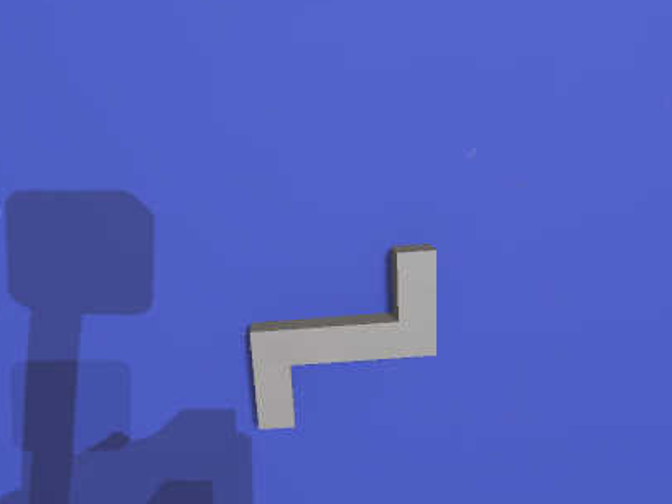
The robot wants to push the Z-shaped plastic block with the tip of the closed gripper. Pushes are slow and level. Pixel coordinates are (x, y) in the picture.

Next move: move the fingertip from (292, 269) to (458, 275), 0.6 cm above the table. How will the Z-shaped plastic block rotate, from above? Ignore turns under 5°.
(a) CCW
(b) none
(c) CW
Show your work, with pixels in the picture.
In the picture, it goes mostly right.
The center of mass is at (342, 338).
The push's line passes above the center of mass.
Pushing right, above the center of mass, turns it clockwise.
Answer: c
